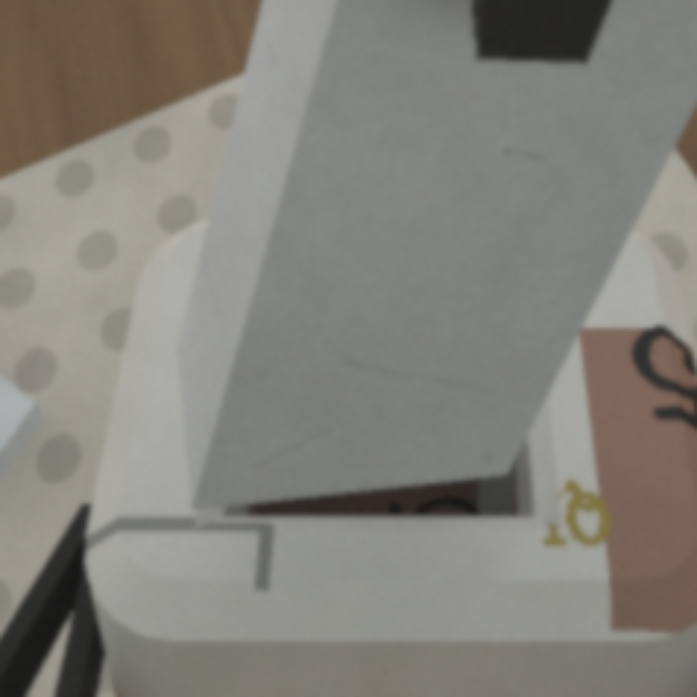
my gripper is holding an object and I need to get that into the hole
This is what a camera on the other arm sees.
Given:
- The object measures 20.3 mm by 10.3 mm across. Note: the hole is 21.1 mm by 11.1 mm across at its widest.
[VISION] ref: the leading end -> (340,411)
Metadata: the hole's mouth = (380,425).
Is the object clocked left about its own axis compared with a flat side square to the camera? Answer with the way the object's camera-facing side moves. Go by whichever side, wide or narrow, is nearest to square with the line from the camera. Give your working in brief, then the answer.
Across its leading end, its midline runs from (183,425) to (485,398)
Square to the camera, that would run from (197,348) to (486,476)
So it's rolled about 30° right
Answer: no

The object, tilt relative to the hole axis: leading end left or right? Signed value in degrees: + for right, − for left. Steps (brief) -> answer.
Leading end at (340,411)
30 mm back along its center line: (457,95)
If it were straight, that would be at (325,71)
The difference has a component of 130.8 px right
At about 18.78 px/mm, that's 130.8 / 18.78 = 7.0 mm
Its rear end leans asin(7.0 / 30) = 13° that way, so its leading end points left
Answer: -13

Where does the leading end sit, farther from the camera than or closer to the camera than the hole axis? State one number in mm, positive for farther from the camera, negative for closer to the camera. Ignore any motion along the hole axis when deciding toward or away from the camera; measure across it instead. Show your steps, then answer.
Leading end at (340,411), hole at (380,425)
Gap along the axis ≈ 8.1 mm
Pushed straight in, it lands at (343,483)
Its miss has a component of 56.6 px closer to the camera
Scale that way ≈ 14.07 px/mm
Offset = 56.6 / 14.07 = 4.0 mm
Answer: -4.0

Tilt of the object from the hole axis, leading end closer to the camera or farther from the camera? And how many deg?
farther, 3°

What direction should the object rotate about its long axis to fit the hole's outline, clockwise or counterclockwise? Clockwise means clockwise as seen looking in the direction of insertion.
clockwise

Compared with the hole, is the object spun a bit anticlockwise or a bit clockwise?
anticlockwise

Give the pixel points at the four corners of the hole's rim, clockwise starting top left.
(239,353), (523,353), (536,504), (221,504)

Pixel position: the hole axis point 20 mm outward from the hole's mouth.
(376,235)

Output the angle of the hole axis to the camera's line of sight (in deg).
32°

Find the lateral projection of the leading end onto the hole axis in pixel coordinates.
(378,352)
